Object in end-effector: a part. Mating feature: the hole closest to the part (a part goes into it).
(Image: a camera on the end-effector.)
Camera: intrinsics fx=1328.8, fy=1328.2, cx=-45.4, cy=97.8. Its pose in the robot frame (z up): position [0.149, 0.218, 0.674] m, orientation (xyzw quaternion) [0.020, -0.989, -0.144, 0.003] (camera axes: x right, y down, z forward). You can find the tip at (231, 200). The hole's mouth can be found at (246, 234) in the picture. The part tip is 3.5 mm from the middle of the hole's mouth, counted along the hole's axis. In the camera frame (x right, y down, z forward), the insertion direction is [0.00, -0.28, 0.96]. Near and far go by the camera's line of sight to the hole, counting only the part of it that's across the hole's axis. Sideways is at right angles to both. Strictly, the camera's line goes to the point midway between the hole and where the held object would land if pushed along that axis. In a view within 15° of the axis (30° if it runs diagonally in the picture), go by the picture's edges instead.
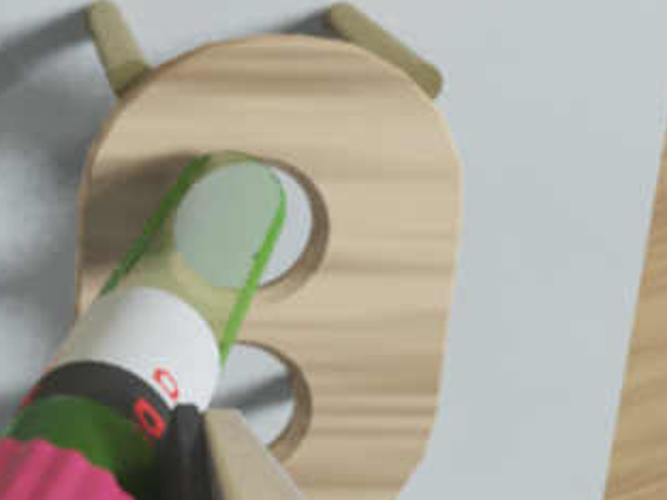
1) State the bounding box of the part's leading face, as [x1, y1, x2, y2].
[181, 152, 282, 248]
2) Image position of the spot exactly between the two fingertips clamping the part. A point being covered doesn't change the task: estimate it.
(24, 470)
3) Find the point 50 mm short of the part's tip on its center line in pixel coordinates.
(107, 425)
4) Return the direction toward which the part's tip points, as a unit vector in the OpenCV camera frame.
[0.37, -0.27, 0.89]
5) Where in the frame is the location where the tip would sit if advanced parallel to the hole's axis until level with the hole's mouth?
(225, 189)
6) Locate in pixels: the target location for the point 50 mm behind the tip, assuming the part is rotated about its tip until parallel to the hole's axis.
(368, 448)
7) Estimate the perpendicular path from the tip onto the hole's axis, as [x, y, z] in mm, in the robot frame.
[-2.9, 5.2, 0.0]
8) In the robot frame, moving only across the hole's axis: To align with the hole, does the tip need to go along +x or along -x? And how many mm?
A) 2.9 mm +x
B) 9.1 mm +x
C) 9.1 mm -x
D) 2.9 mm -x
D
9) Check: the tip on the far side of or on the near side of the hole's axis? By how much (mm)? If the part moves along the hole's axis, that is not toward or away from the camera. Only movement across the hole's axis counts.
Near side, 6.0 mm
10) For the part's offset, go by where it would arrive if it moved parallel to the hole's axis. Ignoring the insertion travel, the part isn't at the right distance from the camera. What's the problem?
It's too close to the camera.
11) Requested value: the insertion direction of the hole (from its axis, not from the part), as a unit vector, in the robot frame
[0.00, 0.00, -1.00]
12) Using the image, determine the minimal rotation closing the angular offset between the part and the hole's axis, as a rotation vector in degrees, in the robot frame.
[1, -22, 0]
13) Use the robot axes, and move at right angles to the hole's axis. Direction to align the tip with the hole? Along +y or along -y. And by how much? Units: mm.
+y, 5.2 mm
